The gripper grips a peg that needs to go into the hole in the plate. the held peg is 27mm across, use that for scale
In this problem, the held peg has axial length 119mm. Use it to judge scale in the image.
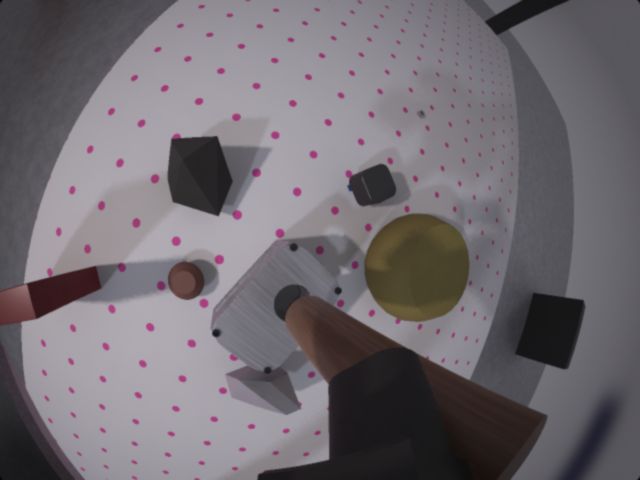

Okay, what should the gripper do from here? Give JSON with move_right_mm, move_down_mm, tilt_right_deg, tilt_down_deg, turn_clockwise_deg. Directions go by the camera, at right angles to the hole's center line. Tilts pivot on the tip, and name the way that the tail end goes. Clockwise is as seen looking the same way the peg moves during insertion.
{"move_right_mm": 0.0, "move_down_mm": -0.2, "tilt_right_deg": 0, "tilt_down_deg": 0, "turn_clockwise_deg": 0}
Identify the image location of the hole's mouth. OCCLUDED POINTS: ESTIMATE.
(293, 304)
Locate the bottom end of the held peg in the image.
(308, 318)
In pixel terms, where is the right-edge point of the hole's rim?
(313, 302)
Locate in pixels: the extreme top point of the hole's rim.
(293, 284)
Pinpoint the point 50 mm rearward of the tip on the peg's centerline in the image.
(351, 357)
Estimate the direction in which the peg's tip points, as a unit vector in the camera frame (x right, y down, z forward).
[-0.37, -0.01, 0.93]
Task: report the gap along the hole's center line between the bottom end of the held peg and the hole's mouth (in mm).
31.1 mm
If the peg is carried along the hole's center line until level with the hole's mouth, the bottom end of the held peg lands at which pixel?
(293, 304)
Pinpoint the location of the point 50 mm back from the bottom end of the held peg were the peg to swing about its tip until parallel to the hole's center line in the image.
(351, 356)
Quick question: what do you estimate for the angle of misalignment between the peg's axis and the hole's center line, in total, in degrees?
0°
